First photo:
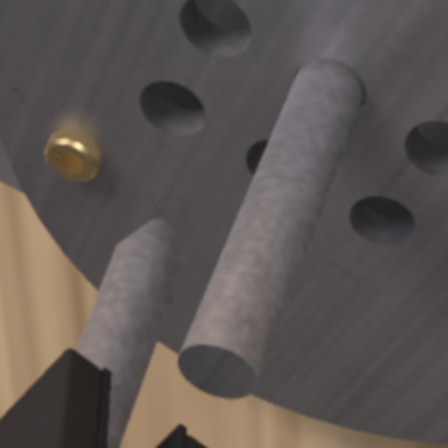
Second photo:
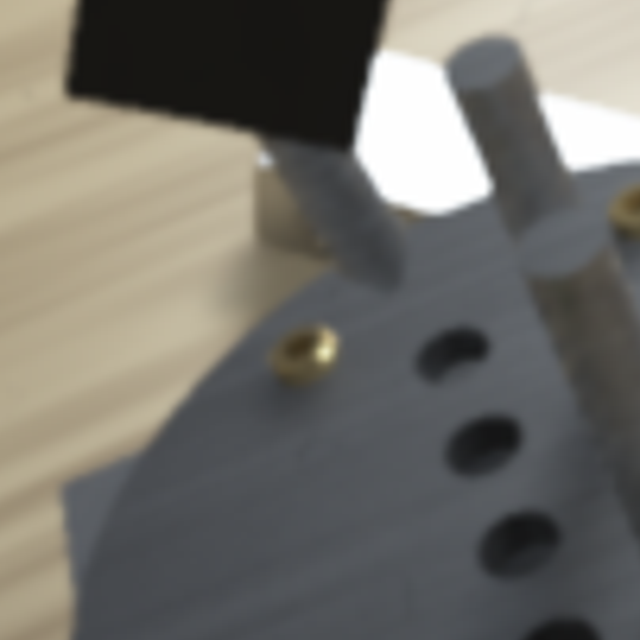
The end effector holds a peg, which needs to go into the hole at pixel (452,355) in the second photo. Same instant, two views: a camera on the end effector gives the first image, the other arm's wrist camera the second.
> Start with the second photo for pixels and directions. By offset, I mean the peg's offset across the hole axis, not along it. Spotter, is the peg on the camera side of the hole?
Yes

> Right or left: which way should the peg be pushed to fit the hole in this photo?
It should be pushed to the right.

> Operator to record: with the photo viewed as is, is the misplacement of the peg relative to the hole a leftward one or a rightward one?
Leftward

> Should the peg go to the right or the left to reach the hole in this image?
The right

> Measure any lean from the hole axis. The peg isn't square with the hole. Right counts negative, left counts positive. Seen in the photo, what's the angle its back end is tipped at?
5.0°

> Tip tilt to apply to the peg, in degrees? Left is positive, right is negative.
+5.0°

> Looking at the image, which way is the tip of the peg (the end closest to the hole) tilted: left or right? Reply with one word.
right

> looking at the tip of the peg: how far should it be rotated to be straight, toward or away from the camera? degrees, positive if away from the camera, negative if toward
-3.6°
